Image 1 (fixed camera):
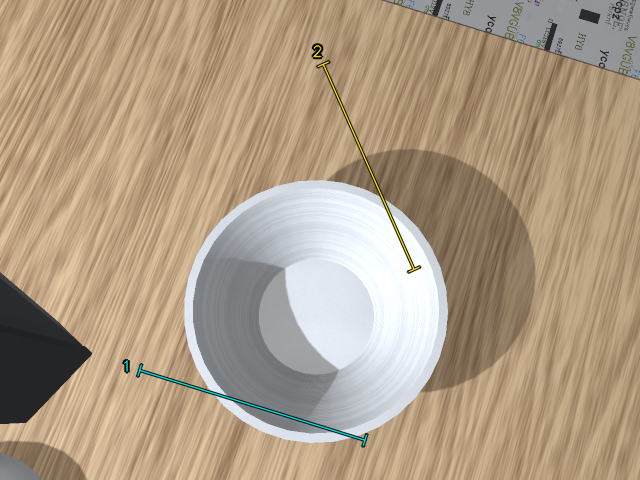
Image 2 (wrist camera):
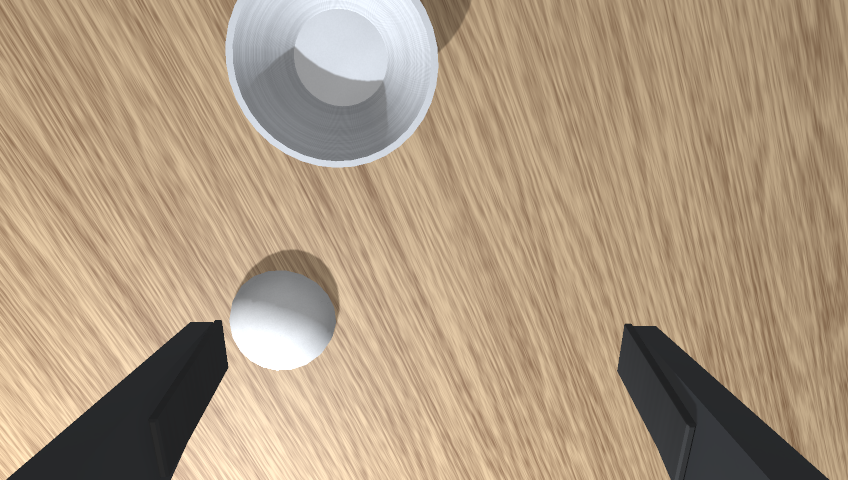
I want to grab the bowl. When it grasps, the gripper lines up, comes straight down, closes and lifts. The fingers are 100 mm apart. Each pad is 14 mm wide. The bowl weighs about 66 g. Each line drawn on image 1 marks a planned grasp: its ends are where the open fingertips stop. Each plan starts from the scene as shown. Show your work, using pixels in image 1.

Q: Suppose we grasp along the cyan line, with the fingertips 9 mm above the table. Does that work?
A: Open fingertips: (139, 370) and (364, 440)
Way in: a finger hits the bowl at (374, 426).
Answer: No.

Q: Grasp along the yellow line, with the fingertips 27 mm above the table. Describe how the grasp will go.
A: Open fingertips: (323, 64) and (414, 269)
Way in: a finger hits the bowl at (427, 262).
Answer: A finger hits the bowl on the way in.
